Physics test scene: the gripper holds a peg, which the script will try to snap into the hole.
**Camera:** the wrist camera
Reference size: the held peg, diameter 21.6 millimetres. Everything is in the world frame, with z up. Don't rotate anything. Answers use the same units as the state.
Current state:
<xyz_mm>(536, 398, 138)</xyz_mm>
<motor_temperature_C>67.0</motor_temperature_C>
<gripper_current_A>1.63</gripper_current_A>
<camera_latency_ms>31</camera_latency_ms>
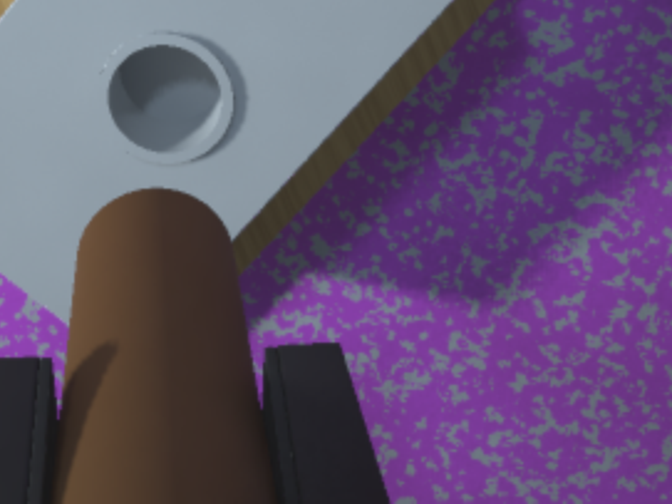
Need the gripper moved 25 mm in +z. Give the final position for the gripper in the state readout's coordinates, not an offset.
(536, 398, 163)
